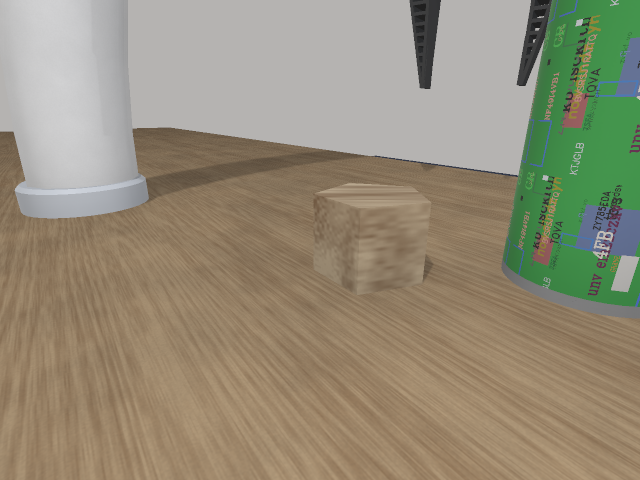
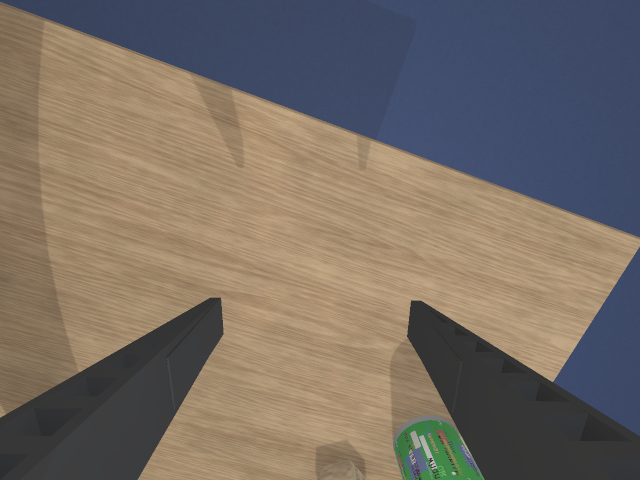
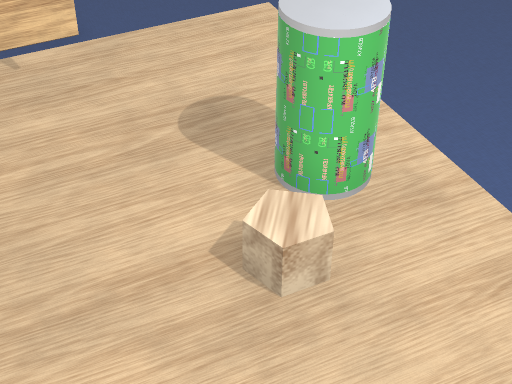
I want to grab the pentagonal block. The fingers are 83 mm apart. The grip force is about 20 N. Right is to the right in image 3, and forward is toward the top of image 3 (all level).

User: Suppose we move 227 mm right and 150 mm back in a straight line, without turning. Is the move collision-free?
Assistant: No
